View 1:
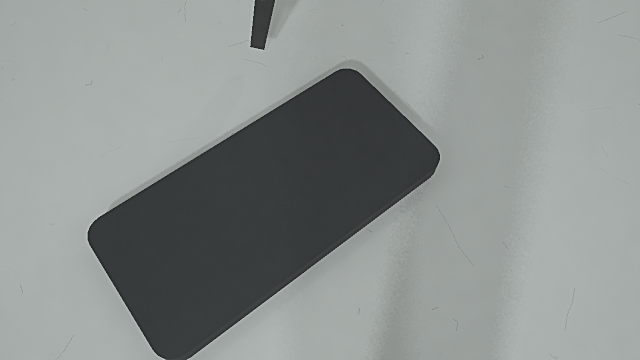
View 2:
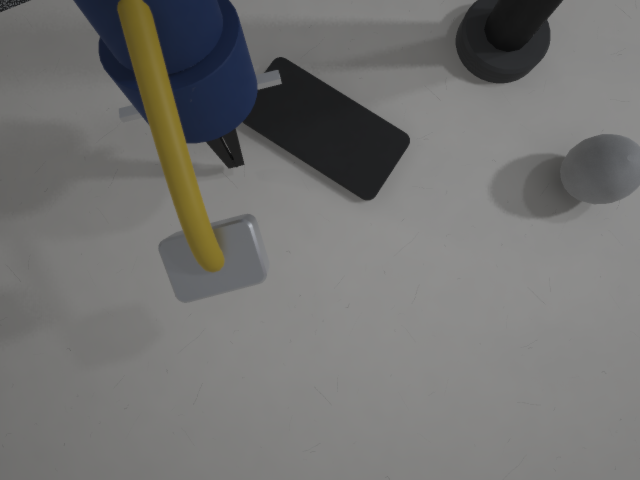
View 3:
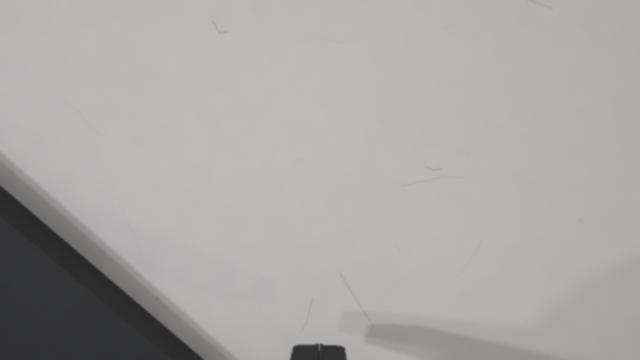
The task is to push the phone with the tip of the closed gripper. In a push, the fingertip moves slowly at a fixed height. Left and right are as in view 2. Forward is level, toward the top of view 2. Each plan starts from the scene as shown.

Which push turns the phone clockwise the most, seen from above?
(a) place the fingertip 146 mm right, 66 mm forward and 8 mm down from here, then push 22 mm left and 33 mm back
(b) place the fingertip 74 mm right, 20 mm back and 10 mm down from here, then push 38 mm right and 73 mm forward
(a)

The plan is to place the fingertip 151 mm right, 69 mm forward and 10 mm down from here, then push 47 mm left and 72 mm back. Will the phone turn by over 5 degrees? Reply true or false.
true

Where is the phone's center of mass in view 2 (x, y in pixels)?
(323, 128)

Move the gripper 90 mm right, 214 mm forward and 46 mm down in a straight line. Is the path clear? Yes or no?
No

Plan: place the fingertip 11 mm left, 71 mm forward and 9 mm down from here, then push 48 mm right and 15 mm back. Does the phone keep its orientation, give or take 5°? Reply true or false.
true

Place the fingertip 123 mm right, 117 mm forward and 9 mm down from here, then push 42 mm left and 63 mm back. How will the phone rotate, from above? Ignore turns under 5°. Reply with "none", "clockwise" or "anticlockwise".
anticlockwise
